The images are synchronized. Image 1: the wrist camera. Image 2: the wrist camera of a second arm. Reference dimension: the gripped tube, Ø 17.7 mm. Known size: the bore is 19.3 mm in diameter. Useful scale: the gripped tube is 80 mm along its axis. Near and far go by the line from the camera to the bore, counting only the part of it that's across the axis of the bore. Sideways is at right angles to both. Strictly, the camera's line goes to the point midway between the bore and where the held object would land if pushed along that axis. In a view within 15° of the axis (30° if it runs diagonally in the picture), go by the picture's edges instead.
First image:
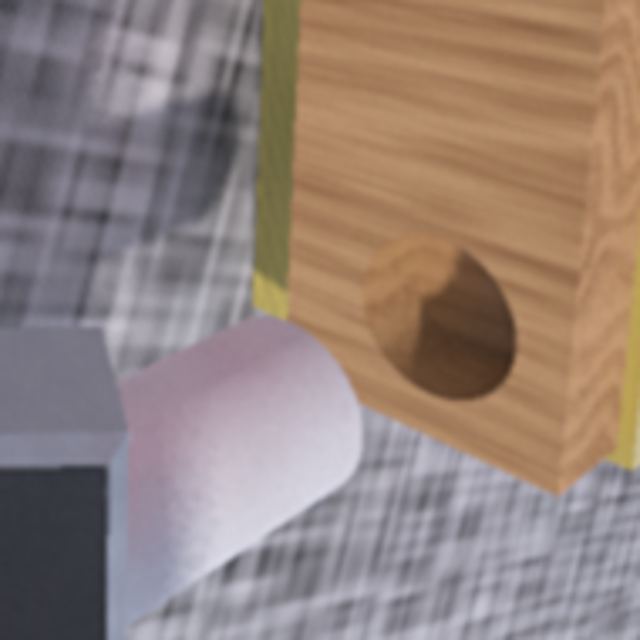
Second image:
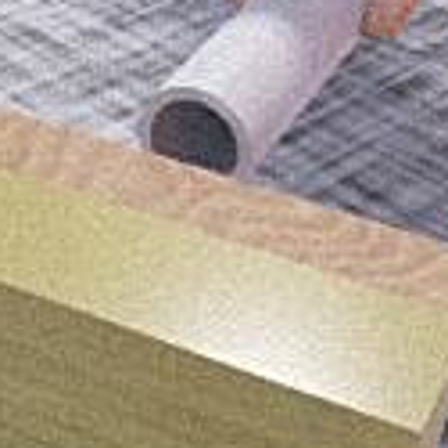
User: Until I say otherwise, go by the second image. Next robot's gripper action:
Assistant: It's lined up and straight, so guide it straight in.
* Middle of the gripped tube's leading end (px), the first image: (285, 402)
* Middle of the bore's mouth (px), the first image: (435, 317)
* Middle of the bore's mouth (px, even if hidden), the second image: (102, 244)
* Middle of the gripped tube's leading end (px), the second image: (193, 144)
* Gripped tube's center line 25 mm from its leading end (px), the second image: (260, 70)
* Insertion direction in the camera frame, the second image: [-0.47, 0.58, -0.67]
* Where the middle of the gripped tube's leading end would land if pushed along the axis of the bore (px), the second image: (102, 244)
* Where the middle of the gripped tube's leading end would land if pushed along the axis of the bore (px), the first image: (435, 317)
